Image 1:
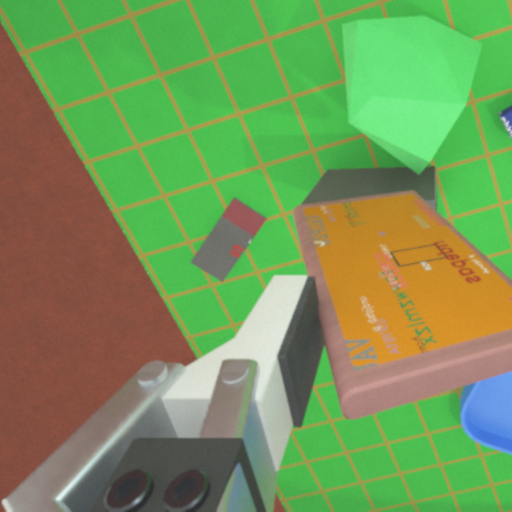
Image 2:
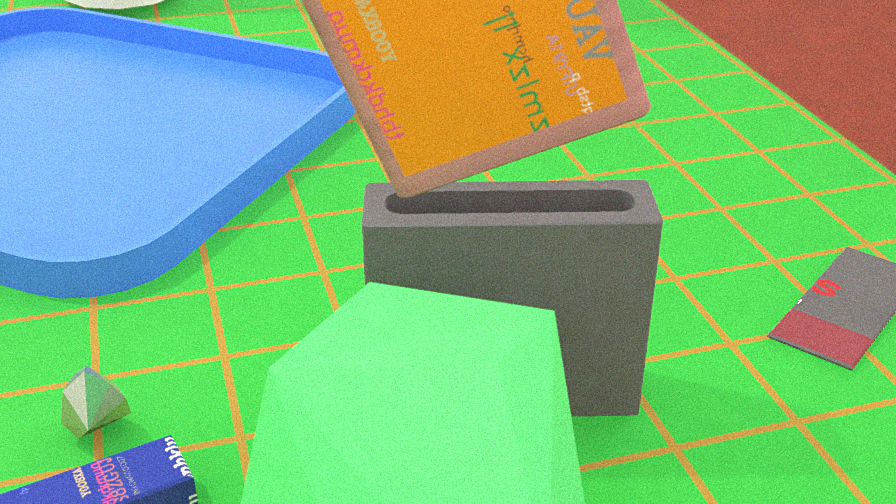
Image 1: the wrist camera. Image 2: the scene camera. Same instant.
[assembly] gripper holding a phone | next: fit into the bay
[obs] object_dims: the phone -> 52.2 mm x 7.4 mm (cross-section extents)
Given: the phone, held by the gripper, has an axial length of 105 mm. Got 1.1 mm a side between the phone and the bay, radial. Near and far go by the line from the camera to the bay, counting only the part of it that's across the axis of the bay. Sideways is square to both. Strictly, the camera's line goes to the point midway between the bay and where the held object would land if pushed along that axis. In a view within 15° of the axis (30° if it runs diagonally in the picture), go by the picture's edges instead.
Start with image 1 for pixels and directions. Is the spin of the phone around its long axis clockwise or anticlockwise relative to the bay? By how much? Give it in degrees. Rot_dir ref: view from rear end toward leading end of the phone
clockwise, 2°
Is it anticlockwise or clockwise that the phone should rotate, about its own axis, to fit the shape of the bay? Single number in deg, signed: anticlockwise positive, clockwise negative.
+2
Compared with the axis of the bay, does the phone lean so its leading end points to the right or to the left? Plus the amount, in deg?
left, 20°
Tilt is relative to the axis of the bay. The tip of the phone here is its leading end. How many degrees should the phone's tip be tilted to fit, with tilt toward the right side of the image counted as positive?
20°
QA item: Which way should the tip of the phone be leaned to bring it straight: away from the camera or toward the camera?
The tip should be leaned 10° toward the camera.
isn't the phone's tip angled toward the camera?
no
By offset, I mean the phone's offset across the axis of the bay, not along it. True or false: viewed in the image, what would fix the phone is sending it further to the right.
True
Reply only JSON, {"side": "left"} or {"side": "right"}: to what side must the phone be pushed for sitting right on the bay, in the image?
{"side": "right"}
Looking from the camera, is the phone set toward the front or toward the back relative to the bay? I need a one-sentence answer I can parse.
It is set toward the front.
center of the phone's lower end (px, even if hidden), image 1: (358, 205)
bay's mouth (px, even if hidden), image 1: (369, 220)
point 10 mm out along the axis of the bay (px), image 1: (365, 229)
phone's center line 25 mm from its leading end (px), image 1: (372, 227)
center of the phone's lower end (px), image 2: (521, 151)
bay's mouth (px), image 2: (510, 201)
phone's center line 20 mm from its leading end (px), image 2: (485, 62)
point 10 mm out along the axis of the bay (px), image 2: (511, 160)
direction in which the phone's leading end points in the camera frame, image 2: [0.37, 0.77, 0.52]
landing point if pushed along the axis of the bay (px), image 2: (517, 241)
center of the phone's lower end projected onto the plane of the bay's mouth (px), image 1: (365, 188)
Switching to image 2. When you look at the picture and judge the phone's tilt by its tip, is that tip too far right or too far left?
The tip is too far right.
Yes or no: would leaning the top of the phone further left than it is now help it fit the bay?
no
